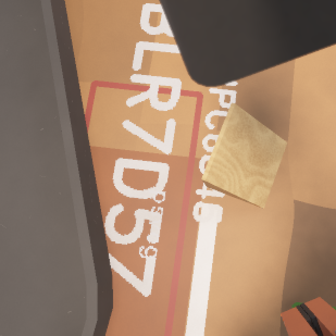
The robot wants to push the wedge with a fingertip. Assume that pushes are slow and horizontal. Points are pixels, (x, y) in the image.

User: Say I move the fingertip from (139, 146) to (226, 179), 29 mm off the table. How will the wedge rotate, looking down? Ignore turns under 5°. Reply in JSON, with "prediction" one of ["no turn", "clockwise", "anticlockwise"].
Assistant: {"prediction": "anticlockwise"}
